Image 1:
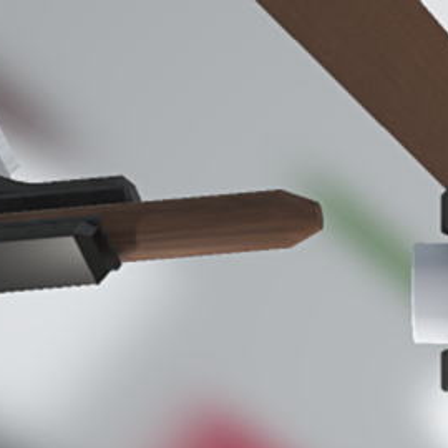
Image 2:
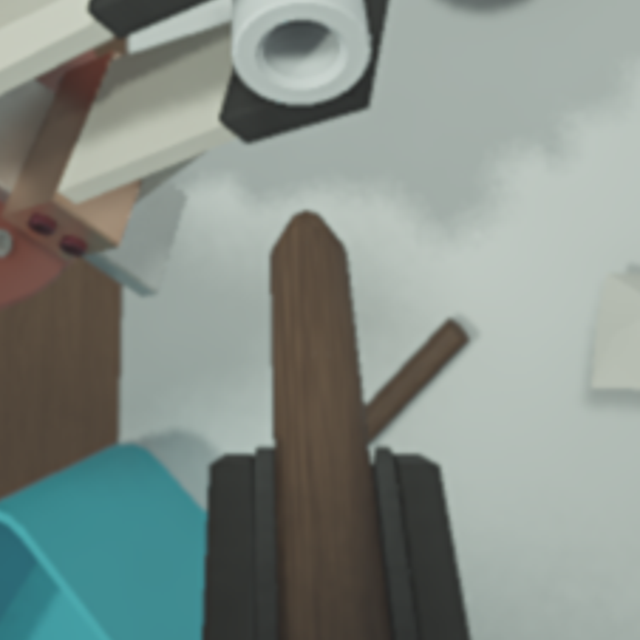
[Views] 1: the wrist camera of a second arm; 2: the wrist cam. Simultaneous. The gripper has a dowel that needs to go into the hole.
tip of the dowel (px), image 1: [320, 215]
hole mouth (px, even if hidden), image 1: [414, 293]
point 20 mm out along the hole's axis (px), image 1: [305, 292]
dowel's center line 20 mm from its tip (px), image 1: [203, 226]
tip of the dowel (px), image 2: [306, 223]
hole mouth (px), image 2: [301, 54]
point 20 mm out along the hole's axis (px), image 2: [310, 166]
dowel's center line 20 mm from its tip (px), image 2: [314, 353]
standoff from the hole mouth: 15.5 mm
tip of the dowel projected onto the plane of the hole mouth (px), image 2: [300, 136]
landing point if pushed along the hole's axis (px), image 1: [411, 217]
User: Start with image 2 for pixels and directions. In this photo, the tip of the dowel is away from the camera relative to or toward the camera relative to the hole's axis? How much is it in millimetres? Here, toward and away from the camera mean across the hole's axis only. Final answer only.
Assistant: 15.1 mm away
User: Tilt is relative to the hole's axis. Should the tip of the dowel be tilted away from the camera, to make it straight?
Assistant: No
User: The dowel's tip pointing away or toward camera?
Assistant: away
